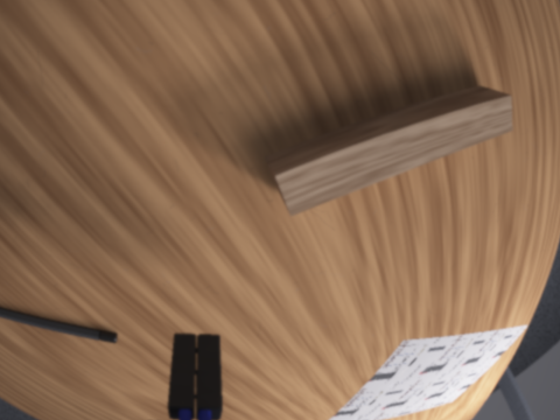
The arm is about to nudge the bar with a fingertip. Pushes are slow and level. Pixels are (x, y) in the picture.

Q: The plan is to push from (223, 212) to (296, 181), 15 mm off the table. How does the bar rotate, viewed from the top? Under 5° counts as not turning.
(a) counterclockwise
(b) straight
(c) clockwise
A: b
